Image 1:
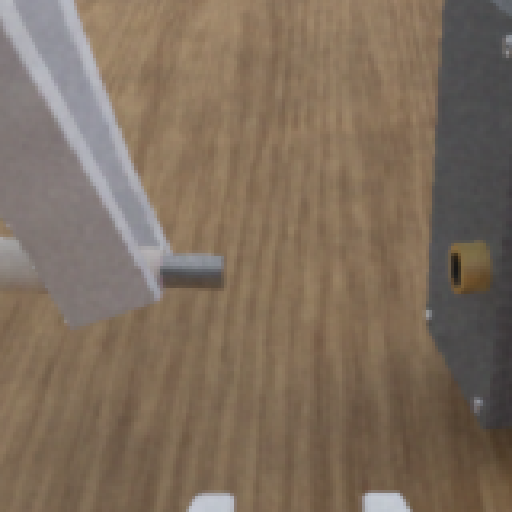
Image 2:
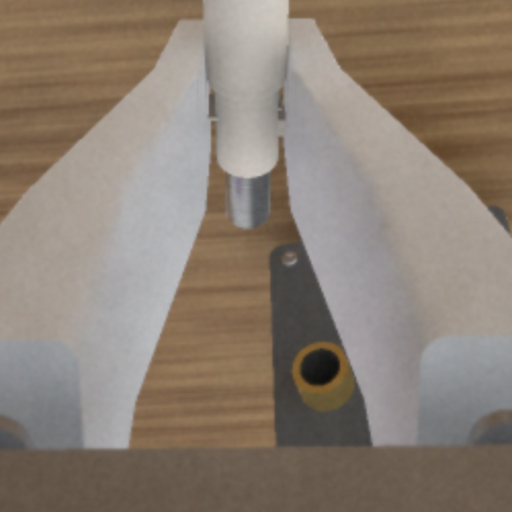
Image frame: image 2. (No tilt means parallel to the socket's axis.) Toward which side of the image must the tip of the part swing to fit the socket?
Right
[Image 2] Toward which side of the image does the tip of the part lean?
Left
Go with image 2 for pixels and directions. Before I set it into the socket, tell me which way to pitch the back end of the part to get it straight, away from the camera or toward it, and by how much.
Away from the camera by 5°
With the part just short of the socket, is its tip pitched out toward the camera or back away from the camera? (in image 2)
Back away from the camera
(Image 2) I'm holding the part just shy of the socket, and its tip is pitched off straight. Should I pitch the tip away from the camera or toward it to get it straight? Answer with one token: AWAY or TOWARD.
TOWARD
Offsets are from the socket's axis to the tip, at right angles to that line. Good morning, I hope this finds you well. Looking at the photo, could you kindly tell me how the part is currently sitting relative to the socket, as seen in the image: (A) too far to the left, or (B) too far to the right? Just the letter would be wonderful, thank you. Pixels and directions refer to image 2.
A
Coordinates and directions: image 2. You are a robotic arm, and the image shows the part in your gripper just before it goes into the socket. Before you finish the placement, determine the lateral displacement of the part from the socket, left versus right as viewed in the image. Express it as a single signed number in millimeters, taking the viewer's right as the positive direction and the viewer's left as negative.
-1.8 mm
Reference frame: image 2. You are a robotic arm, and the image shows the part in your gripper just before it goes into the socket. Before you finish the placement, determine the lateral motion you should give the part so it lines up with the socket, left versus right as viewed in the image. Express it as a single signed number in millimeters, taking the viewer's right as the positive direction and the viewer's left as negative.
+1.8 mm
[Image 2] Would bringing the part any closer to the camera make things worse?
Yes
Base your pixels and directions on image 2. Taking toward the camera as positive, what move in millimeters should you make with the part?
-4.5 mm
